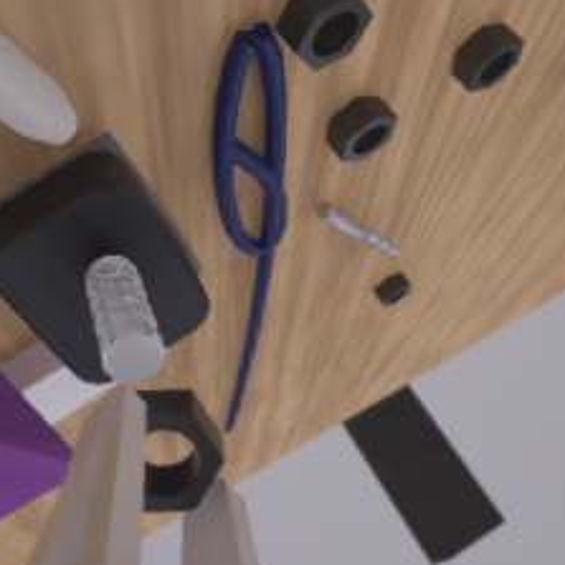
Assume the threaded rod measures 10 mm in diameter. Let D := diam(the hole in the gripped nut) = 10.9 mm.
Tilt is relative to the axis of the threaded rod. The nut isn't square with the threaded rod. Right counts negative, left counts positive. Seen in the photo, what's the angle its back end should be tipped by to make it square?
-9°
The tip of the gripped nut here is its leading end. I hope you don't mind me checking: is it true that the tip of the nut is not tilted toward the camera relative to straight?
Yes
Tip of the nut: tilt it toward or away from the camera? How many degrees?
Toward, 17°
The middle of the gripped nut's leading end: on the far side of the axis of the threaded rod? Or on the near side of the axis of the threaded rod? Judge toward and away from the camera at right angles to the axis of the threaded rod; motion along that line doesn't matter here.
far side
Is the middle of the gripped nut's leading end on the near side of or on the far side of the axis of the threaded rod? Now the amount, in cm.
1.40 cm to the far side
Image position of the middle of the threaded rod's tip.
(134, 359)
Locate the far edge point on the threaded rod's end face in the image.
(141, 382)
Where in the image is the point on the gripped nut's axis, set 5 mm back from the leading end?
(163, 451)
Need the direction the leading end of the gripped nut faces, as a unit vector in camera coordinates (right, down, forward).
[-0.07, -0.19, 0.98]
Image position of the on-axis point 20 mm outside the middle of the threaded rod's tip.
(161, 454)
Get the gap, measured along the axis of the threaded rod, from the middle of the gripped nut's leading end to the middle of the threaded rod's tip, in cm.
0.31
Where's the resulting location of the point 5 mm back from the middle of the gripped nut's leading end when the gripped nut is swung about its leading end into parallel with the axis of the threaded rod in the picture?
(171, 457)
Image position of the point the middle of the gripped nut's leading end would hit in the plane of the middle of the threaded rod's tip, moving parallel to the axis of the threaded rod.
(160, 421)
